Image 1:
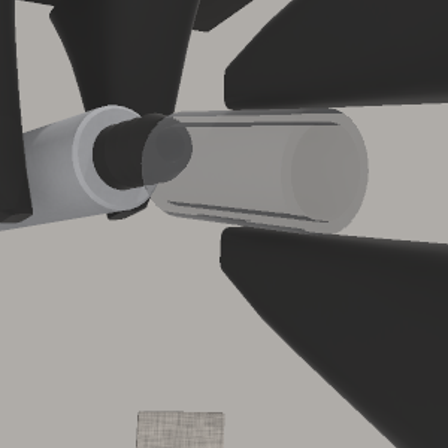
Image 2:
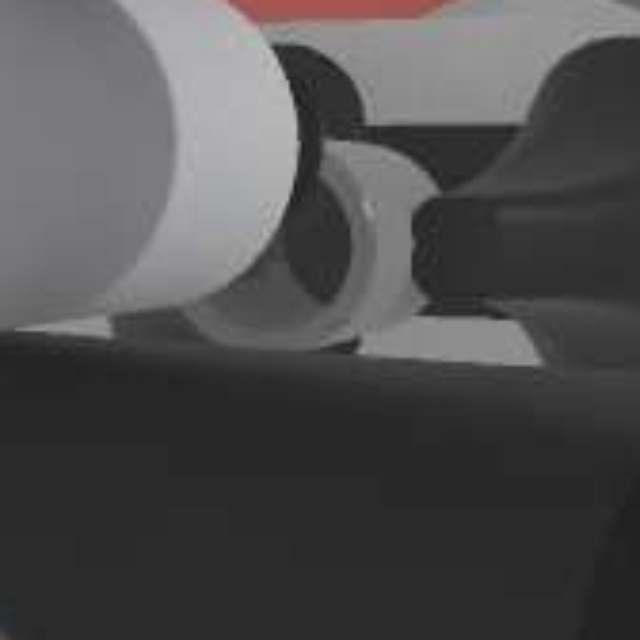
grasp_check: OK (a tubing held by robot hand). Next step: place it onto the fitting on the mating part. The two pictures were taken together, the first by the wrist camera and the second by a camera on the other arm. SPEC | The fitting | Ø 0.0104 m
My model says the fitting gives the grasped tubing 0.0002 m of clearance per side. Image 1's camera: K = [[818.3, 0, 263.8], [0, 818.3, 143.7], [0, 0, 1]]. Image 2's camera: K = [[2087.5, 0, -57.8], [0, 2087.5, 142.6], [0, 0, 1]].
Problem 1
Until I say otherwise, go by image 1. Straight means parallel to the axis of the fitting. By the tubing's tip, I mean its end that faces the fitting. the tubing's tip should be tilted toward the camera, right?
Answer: yes

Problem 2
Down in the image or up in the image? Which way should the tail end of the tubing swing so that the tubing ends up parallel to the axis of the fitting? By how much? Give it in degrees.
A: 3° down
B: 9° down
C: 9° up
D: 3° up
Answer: C

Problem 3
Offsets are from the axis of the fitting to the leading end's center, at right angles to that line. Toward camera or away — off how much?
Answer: 7.0 mm toward the camera.

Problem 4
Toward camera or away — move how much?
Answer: 7.0 mm away from the camera.

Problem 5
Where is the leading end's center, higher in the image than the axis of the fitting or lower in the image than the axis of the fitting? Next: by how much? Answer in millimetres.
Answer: Lower, 3.0 mm

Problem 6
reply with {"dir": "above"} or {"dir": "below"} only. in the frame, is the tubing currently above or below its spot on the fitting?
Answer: {"dir": "below"}
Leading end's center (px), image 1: (184, 164)
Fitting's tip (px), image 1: (170, 144)
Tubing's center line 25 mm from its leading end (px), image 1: (326, 172)
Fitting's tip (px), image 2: (256, 143)
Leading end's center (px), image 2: (264, 245)
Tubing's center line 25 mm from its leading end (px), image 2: (355, 238)
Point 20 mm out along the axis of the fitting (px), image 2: (391, 143)
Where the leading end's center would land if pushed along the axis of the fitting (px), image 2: (185, 252)
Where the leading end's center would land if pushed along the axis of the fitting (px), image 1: (136, 174)

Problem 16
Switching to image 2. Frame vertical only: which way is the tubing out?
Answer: Toward the bottom

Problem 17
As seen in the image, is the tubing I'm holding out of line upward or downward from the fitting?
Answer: downward
